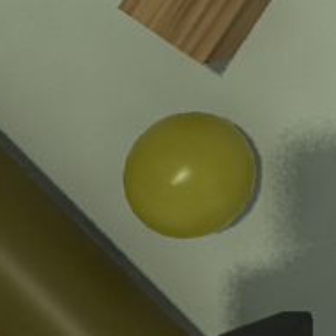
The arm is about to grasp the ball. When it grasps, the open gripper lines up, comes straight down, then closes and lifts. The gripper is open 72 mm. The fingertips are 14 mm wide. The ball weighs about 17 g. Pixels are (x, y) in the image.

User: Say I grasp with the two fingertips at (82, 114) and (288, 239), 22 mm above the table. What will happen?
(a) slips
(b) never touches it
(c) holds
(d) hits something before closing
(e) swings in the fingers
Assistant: c
